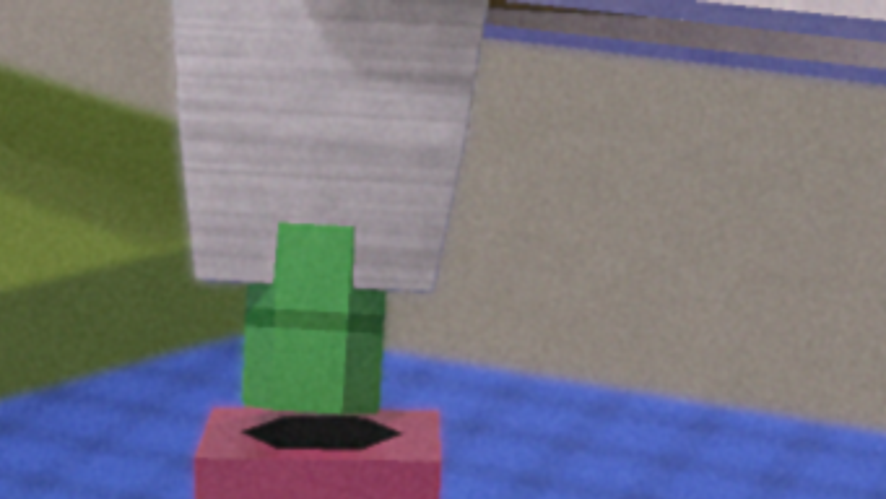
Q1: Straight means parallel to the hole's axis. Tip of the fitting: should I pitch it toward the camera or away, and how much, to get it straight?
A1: Away, 11°
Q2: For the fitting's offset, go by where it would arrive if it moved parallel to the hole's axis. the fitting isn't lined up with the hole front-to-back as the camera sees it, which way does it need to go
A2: forward, toward the camera
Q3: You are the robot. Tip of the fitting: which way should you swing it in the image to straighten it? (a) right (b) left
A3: a
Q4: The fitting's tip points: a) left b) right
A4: a
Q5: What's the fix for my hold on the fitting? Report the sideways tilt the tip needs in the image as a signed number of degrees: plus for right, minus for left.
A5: 3°
